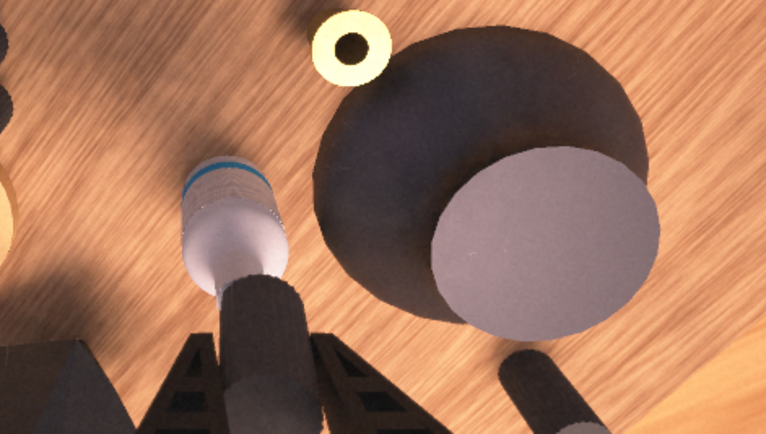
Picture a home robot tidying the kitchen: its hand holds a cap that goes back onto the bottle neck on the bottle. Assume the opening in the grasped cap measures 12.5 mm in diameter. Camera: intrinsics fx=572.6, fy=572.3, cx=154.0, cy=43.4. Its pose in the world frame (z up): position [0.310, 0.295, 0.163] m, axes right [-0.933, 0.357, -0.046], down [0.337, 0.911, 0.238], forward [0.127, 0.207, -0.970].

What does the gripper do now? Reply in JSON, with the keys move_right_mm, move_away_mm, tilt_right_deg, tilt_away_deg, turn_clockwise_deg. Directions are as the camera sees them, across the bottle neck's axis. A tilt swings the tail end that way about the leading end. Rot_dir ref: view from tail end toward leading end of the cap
{"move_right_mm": -3.5, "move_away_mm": 2.1, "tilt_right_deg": 5, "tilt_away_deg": 1, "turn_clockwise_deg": 0}
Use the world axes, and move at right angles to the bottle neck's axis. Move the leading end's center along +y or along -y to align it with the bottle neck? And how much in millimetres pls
+y, 1 mm
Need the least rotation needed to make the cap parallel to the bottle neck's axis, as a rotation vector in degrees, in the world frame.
[-2, -5, 0]
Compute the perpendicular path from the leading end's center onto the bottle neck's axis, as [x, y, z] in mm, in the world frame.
[3.8, 1.4, 0.0]
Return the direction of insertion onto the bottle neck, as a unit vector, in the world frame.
[0.00, 0.00, -1.00]
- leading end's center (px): (261, 310)
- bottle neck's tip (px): (242, 301)
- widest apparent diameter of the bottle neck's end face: 53 px
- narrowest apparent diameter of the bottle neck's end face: 45 px
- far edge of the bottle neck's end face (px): (246, 323)
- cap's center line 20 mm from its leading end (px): (267, 393)
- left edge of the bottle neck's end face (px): (216, 304)
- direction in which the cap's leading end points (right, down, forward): [0.13, -0.24, 0.96]
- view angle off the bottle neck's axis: 38 degrees
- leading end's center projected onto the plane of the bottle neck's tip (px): (258, 290)
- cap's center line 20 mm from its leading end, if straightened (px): (278, 394)
